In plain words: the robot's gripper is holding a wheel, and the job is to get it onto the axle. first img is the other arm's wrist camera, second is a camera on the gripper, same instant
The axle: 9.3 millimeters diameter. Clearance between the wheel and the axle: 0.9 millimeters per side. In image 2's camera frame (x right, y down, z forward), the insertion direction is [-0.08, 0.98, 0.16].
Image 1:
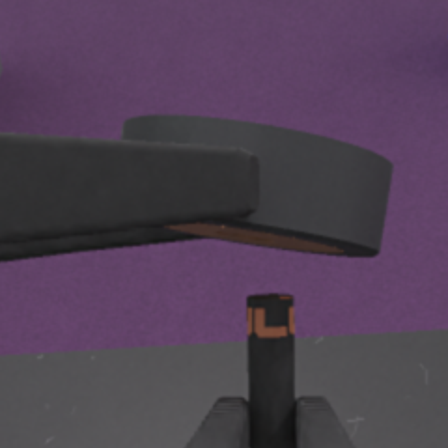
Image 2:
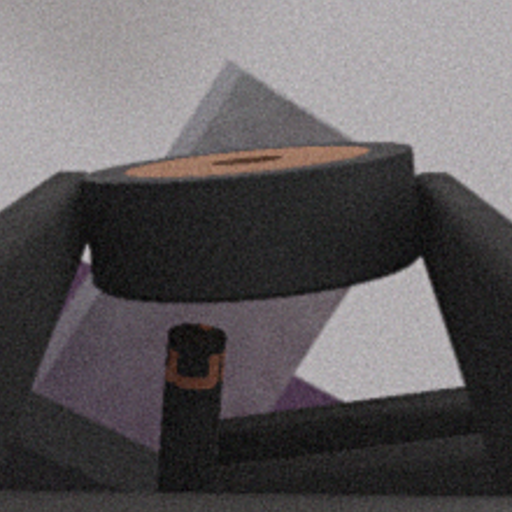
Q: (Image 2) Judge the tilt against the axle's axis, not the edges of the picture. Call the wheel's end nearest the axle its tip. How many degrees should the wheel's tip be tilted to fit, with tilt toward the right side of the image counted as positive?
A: -10°

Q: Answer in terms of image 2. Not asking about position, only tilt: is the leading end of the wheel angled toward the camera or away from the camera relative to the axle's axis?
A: Toward

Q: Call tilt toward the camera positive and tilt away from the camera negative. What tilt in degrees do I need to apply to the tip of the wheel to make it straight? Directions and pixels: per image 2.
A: -7°

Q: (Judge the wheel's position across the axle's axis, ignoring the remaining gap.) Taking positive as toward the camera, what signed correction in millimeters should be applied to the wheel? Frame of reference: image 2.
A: -2.4 mm

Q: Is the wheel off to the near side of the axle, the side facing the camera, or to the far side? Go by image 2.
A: near
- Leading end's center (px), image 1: (244, 236)
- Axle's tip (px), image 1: (270, 296)
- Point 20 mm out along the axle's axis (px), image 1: (268, 192)
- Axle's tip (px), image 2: (197, 333)
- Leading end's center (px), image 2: (257, 268)
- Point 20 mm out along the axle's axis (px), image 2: (207, 209)
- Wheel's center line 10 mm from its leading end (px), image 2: (250, 203)
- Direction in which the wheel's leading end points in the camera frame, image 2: [0.09, 1.00, 0.03]
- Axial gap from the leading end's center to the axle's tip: 0.0122 m
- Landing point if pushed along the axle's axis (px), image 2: (250, 344)
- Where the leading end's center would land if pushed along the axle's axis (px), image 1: (245, 302)
